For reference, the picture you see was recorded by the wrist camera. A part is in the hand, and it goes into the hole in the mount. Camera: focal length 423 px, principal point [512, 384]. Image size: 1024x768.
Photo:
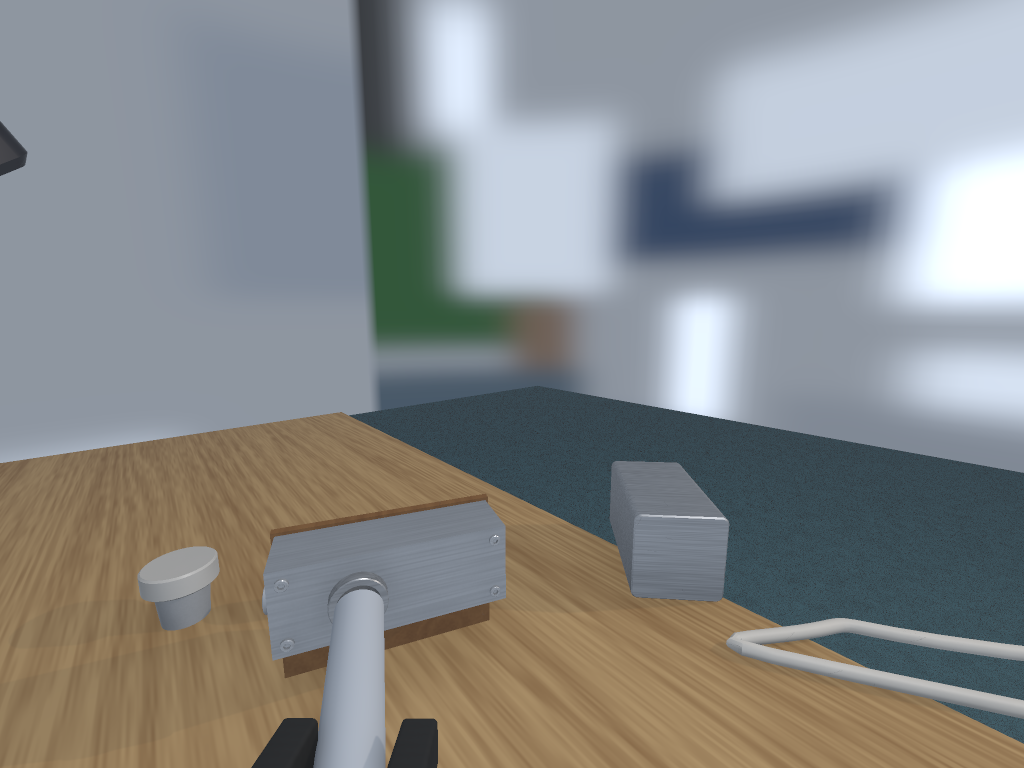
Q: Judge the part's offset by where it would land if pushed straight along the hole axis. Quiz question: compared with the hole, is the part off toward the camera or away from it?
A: Toward it

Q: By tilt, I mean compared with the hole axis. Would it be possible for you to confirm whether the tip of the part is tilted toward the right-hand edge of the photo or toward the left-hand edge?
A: It is tilted toward the right-hand edge.

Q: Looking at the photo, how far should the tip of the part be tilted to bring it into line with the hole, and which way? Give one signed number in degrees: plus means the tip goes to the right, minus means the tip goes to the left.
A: -5°

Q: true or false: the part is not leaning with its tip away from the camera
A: true
